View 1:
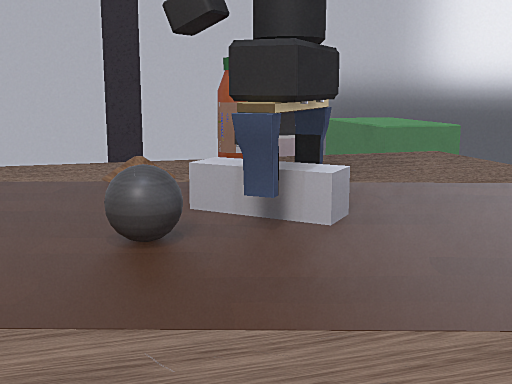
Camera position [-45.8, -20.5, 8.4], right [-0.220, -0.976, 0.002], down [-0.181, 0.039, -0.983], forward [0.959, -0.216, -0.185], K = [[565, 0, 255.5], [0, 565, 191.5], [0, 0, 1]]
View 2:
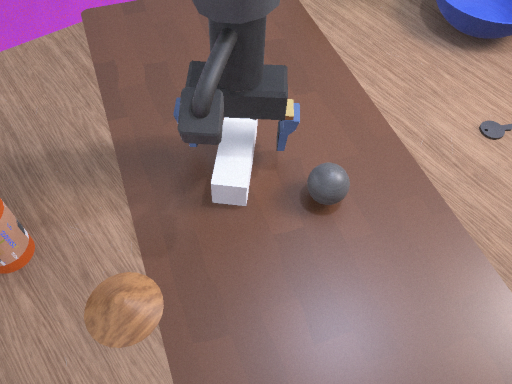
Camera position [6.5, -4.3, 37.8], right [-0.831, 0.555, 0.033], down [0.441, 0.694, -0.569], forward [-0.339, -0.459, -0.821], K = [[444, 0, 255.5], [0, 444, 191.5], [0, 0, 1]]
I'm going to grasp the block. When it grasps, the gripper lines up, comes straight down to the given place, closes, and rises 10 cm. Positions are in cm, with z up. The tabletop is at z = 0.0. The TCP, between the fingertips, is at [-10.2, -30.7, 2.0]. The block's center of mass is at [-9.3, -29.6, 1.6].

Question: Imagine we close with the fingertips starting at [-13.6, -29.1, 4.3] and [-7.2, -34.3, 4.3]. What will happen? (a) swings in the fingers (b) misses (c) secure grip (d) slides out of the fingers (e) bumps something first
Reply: b
